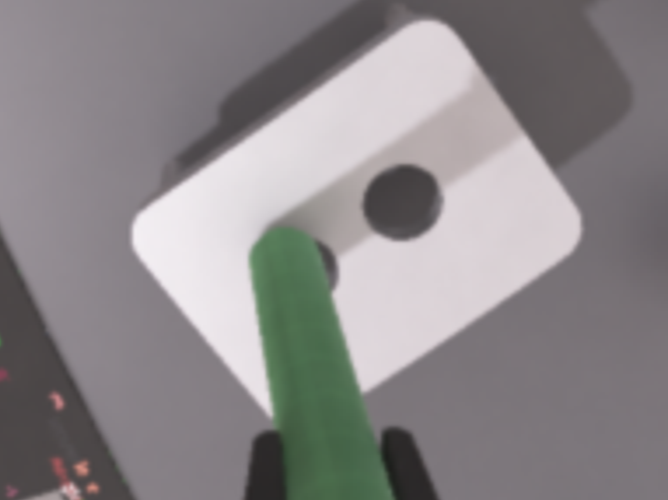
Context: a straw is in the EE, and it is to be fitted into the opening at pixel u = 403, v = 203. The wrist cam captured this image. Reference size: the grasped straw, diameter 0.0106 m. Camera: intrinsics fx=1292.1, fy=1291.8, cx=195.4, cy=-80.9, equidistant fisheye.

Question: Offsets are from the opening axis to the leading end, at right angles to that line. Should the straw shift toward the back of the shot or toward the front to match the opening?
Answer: Toward the front
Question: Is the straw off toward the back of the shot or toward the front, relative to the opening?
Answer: Toward the back
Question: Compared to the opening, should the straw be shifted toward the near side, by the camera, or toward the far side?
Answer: Toward the near side, 3.0 mm.
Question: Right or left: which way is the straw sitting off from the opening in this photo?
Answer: left
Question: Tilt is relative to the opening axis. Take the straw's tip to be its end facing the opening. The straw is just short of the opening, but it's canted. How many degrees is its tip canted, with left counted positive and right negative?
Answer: +2.0°
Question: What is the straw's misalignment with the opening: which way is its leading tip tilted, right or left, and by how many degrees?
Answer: Left, 2.0 degrees
